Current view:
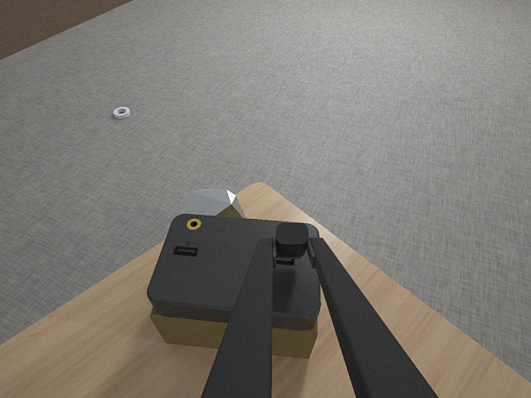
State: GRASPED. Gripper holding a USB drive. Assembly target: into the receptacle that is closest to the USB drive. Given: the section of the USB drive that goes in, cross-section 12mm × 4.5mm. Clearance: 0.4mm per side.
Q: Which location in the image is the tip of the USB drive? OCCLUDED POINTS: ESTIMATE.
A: (289, 255)

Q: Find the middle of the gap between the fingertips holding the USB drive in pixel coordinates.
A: (290, 241)

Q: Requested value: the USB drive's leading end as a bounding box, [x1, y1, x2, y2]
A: [278, 251, 301, 259]

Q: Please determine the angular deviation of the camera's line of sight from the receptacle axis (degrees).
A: 32.2

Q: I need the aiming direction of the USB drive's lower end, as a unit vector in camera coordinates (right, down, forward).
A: [0.05, 0.47, 0.88]

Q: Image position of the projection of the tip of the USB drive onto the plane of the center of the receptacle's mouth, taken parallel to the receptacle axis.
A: (289, 260)

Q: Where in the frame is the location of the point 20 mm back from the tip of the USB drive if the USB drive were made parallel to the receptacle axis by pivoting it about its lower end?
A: (292, 232)

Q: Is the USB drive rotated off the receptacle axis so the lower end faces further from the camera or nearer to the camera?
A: Further

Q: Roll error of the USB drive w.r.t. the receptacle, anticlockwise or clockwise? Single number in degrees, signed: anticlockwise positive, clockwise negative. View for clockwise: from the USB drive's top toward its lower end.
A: 4.7

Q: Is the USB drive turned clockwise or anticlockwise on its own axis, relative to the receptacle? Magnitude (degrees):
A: 4.7 deg anticlockwise

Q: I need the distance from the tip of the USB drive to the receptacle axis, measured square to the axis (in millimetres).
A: 3.6
